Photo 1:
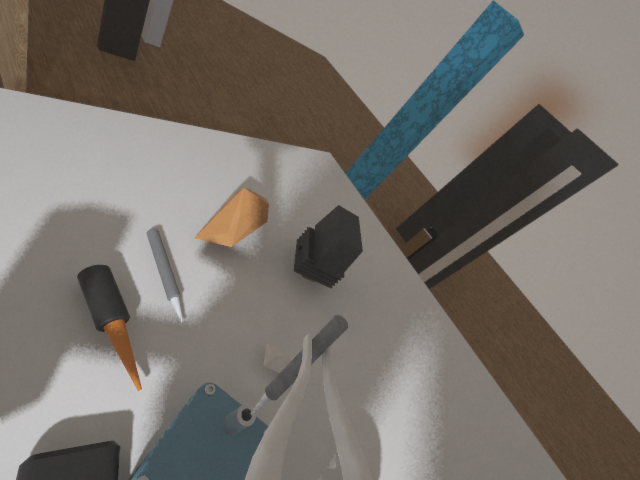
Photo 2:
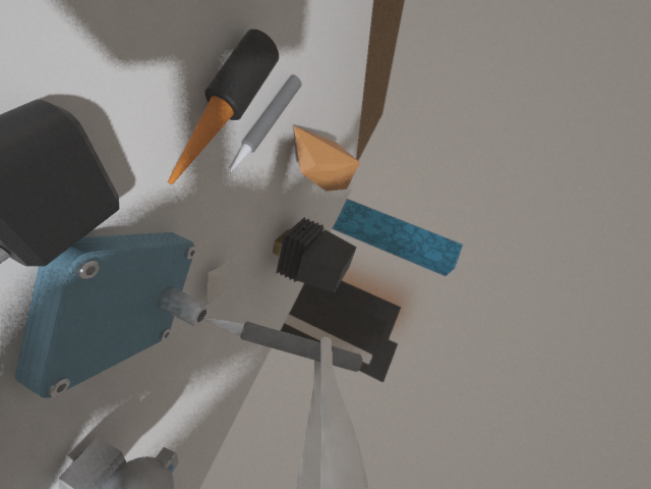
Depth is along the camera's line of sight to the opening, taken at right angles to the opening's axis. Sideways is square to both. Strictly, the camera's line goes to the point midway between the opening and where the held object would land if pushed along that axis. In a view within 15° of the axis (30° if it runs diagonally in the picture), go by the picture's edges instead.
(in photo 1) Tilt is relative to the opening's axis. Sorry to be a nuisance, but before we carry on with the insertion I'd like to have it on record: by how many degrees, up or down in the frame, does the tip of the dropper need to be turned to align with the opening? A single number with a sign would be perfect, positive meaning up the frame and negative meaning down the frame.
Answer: +18°

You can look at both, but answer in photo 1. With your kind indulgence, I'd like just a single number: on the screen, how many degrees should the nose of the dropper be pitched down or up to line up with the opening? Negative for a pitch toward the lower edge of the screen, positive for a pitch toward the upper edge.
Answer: +18°

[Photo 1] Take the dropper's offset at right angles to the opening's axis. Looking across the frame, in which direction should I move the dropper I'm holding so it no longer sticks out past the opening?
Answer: To the left.

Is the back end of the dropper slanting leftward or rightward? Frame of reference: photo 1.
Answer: It slants rightward.

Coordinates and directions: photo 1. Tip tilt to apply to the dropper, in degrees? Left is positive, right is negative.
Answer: -6°

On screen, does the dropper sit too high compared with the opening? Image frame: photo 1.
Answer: Yes
